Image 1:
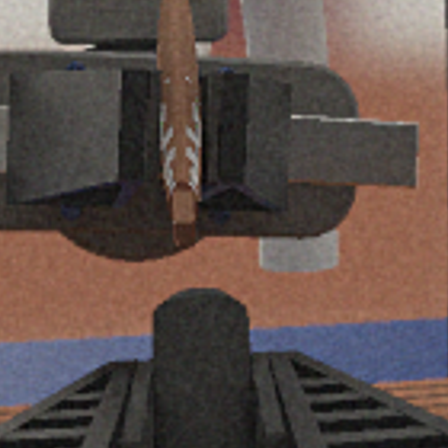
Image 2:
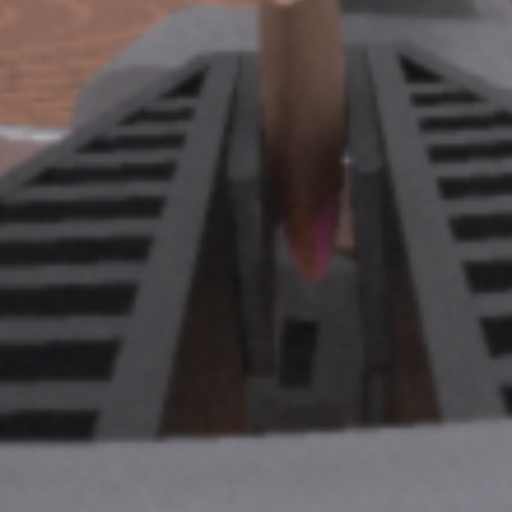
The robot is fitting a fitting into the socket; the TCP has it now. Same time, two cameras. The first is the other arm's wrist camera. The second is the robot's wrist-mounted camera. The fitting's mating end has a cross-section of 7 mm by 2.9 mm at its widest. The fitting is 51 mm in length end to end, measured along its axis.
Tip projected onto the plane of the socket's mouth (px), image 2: (323,307)
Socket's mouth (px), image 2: (296,353)
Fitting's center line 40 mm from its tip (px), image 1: (176,41)
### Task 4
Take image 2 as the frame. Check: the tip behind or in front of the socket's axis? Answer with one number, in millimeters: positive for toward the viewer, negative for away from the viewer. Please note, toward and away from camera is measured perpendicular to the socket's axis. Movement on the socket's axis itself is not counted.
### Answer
-5
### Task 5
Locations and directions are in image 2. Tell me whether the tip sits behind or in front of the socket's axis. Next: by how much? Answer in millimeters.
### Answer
Behind, 5 mm
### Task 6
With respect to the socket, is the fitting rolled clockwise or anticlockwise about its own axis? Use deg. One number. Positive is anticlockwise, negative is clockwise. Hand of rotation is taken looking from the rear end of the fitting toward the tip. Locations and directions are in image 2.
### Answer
2
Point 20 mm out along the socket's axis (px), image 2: (284,254)
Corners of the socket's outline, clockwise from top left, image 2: (282,318), (319,321), (310,390), (272,386)
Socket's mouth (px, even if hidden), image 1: (205,330)
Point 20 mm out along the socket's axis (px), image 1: (200,206)
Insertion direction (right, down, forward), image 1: [0.05, 0.89, -0.46]
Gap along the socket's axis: 12 mm
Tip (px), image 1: (184,235)
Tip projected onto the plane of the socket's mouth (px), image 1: (187,311)
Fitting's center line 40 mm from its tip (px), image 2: (298,27)
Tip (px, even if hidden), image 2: (318,250)
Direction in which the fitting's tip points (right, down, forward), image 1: [0.07, 0.83, -0.56]
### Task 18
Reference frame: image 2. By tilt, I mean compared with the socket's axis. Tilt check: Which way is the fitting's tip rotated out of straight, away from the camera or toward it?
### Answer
The tip is rotated 6° away from the camera.
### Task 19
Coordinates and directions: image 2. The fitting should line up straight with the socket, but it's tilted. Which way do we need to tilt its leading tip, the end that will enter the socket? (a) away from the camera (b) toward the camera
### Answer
b
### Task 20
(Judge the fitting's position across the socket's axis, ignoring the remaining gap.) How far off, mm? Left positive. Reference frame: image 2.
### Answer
-3 mm
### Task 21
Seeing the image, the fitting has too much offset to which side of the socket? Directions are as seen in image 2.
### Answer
The right
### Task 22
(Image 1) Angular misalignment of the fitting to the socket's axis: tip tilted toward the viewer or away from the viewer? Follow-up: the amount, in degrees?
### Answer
Toward, 6°
